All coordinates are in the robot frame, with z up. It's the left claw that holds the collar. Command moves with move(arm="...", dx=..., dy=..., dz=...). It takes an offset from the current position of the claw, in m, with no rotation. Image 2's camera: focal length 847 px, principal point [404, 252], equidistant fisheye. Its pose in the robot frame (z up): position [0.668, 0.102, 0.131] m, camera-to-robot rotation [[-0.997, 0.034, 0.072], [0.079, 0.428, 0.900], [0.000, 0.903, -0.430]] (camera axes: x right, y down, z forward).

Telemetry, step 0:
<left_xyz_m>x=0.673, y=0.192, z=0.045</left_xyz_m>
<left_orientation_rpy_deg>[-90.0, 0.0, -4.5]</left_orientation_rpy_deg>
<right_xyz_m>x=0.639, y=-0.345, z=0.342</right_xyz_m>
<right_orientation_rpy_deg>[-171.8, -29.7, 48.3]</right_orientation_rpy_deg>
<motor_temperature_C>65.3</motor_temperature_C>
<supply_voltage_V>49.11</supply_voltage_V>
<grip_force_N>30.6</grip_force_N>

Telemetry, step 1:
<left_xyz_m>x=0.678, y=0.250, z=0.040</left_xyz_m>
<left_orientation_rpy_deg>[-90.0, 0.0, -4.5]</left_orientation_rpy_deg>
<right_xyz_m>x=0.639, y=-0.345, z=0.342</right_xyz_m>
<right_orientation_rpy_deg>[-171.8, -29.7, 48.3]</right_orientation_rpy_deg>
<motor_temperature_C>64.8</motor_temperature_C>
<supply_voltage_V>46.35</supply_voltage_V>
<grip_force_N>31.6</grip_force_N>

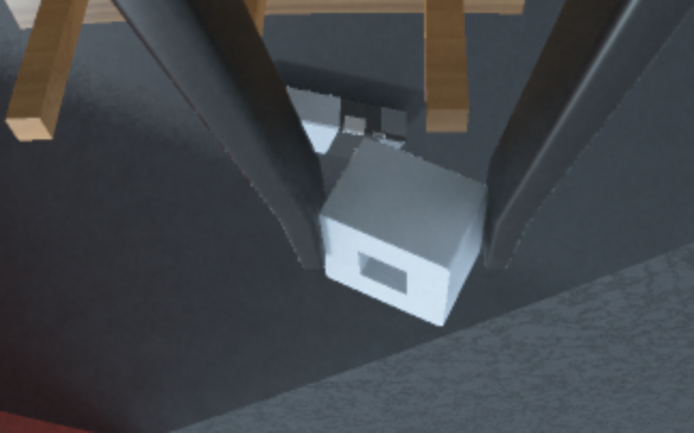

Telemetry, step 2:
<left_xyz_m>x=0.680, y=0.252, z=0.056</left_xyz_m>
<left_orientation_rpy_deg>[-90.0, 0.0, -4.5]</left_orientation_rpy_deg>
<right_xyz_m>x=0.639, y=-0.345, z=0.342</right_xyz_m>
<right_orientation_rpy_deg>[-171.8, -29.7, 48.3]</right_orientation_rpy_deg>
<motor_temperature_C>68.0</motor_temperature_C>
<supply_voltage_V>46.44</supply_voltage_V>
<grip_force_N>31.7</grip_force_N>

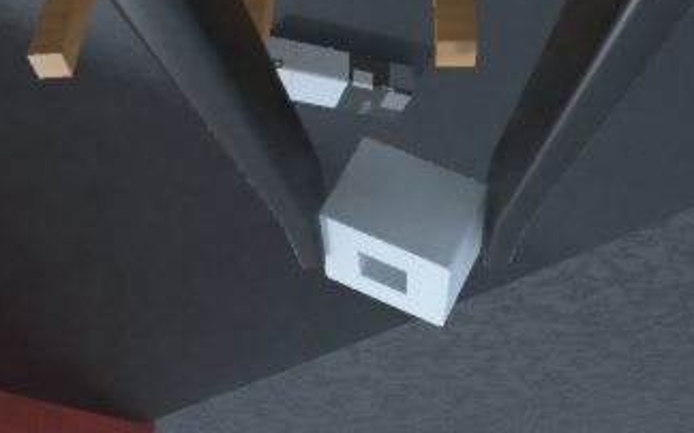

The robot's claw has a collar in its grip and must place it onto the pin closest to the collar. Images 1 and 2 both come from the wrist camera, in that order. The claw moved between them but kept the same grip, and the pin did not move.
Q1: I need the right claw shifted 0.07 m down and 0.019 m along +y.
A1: move(arm="right", dx=0.000, dy=0.019, dz=-0.070)

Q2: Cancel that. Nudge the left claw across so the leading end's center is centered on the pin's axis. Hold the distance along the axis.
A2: move(arm="left", dx=-0.007, dy=-0.008, dz=0.000)

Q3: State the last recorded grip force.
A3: 31.7 N
